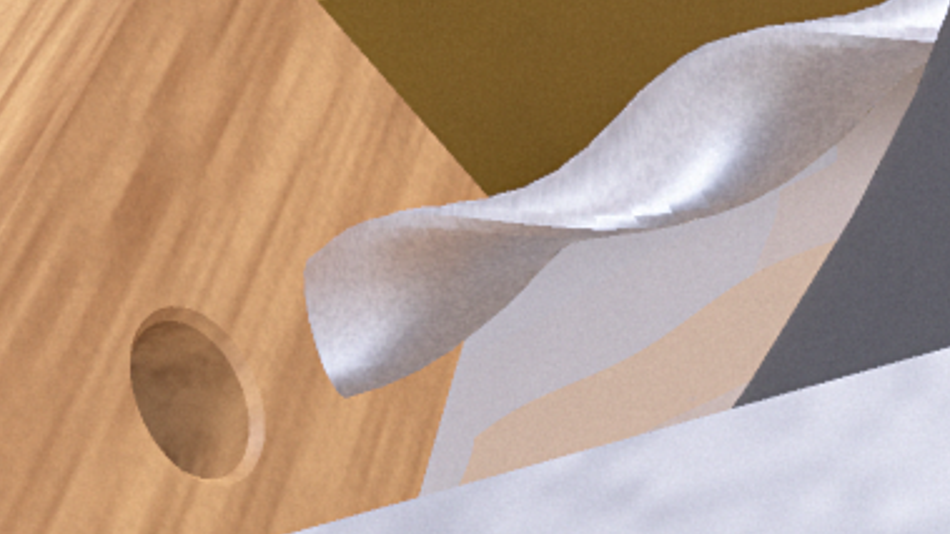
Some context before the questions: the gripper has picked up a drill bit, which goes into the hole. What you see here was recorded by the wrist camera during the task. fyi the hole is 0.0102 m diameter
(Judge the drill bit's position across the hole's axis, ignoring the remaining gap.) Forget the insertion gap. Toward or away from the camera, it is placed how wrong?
Too far away from the camera
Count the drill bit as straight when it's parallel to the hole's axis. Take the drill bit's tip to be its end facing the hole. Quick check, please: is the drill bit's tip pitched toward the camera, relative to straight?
Yes
